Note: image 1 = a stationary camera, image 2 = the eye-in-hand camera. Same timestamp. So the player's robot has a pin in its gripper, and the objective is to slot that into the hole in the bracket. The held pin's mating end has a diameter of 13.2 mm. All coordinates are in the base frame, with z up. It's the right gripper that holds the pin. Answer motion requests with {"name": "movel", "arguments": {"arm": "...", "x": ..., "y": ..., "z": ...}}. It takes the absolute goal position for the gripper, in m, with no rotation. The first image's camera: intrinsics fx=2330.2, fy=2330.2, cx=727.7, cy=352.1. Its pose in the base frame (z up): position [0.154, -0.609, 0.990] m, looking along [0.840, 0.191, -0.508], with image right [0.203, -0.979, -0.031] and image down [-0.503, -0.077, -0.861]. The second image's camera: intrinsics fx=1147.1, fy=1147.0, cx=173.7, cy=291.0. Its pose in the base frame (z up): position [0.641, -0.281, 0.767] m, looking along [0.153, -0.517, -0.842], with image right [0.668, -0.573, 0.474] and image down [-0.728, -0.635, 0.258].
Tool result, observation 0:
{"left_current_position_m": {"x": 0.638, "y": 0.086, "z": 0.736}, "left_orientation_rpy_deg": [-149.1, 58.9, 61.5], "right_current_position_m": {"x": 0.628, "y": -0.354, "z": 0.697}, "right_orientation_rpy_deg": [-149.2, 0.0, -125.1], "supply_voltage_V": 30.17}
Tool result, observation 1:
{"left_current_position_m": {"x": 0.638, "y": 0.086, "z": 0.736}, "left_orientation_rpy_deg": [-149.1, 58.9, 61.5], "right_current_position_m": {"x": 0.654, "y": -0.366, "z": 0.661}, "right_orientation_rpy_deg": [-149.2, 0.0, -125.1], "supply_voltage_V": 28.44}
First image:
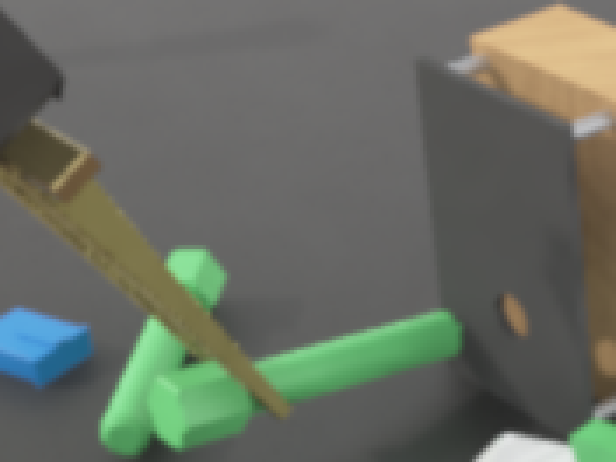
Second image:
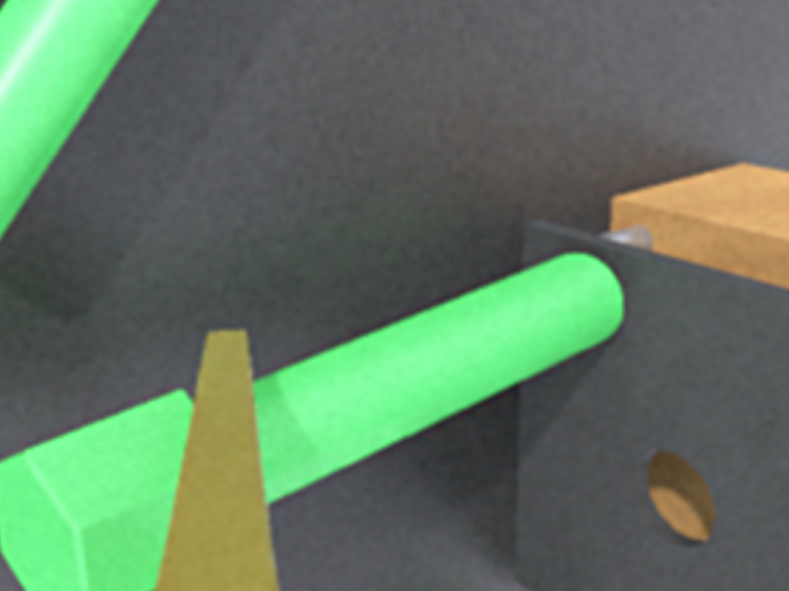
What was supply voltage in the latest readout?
28.44 V
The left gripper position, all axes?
{"x": 0.638, "y": 0.086, "z": 0.736}
